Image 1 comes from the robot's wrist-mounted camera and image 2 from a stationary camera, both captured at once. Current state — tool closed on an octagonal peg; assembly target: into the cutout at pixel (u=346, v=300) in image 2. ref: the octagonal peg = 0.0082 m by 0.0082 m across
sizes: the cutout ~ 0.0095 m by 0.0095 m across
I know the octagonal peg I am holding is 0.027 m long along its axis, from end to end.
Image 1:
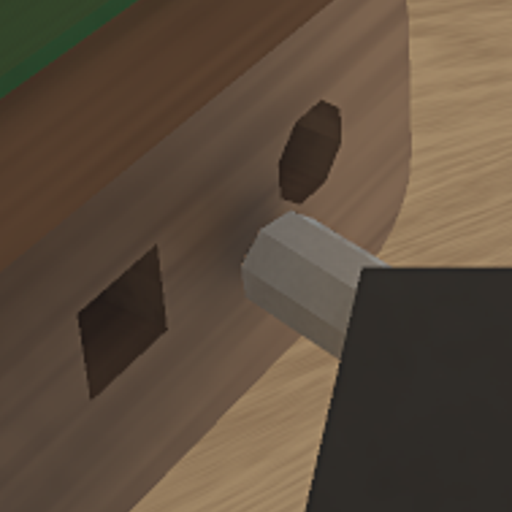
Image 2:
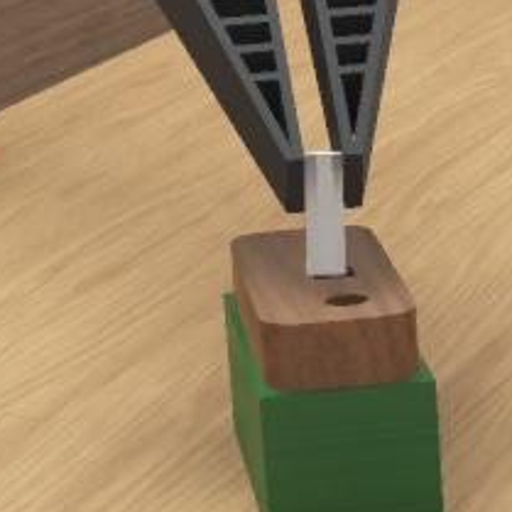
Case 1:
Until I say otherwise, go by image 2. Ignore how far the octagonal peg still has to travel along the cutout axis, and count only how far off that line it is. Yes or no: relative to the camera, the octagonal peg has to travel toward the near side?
Yes
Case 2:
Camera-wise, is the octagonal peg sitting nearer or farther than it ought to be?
farther
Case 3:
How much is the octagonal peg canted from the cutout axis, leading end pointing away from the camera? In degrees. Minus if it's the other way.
-12
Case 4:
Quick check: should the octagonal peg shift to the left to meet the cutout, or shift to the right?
It should shift to the right.
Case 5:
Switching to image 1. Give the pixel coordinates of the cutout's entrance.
[310, 152]
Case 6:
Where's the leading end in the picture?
[275, 255]
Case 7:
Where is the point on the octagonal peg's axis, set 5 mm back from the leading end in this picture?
[315, 280]
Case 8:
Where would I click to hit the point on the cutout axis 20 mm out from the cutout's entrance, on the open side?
[501, 230]
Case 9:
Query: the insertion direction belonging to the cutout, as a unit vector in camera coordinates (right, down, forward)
[-0.85, -0.28, 0.45]
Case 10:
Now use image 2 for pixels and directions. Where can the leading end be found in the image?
[326, 275]
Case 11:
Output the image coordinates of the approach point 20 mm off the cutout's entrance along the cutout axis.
[340, 209]
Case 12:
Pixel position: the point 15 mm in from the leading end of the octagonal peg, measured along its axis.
[324, 206]
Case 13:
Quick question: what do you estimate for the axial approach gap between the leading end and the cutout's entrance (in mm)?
3
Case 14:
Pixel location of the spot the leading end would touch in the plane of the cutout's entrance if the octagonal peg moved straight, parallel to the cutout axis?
[327, 290]
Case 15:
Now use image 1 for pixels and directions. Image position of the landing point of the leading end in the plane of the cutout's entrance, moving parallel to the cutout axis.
[244, 241]
